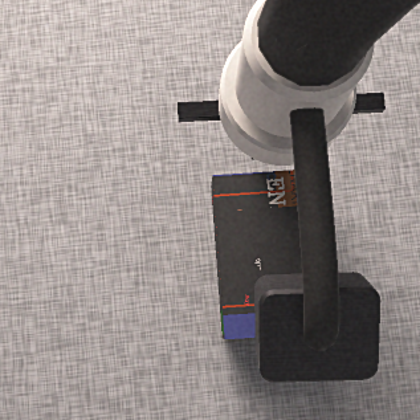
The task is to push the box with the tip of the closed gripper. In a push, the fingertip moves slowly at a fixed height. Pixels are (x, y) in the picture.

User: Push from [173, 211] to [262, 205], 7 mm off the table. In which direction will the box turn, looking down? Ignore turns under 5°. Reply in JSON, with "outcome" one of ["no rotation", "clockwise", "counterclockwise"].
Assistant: {"outcome": "clockwise"}
